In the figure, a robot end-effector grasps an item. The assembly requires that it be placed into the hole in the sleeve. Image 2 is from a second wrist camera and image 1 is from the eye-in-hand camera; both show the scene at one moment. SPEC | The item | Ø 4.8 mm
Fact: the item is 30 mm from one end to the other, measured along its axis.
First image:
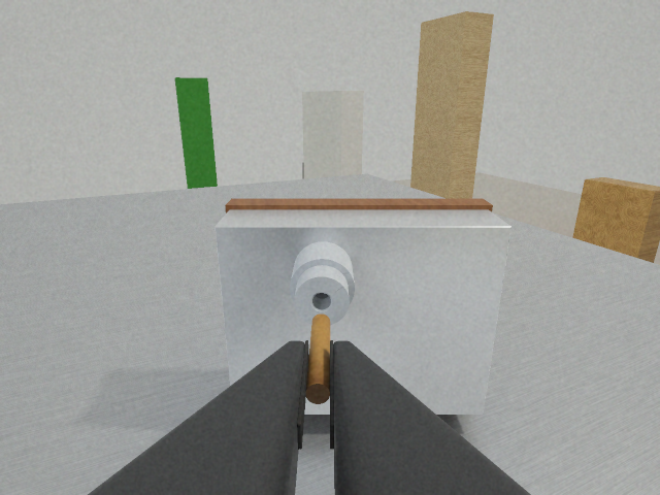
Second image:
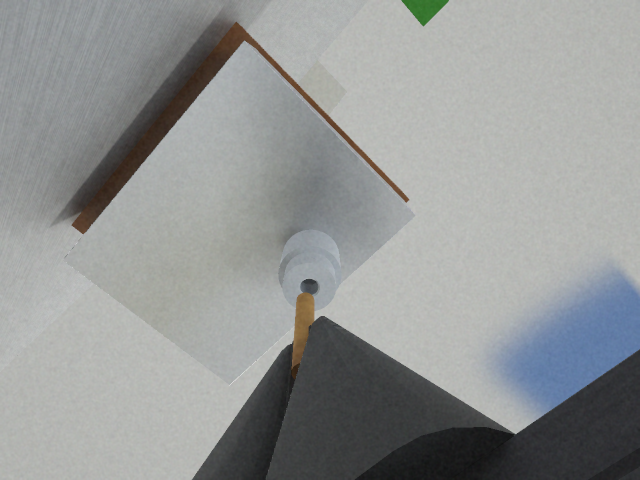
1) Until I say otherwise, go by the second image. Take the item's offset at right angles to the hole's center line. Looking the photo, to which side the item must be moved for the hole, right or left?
Right

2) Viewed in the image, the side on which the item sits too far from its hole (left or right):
Left

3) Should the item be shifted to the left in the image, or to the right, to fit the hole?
It should be shifted to the right.

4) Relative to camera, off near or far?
Near

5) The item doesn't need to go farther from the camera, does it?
Yes, it does.
